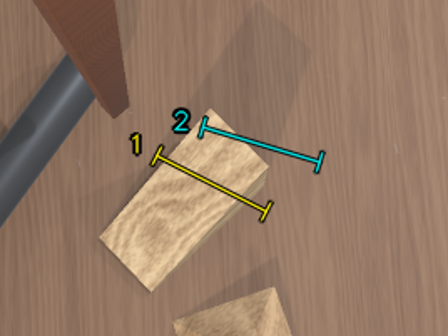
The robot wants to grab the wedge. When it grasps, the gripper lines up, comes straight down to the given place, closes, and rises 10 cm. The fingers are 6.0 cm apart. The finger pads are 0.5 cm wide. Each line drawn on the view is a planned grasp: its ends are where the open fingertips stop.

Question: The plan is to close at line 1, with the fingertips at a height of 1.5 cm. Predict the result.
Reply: It's held firmly, and lifts cleanly.
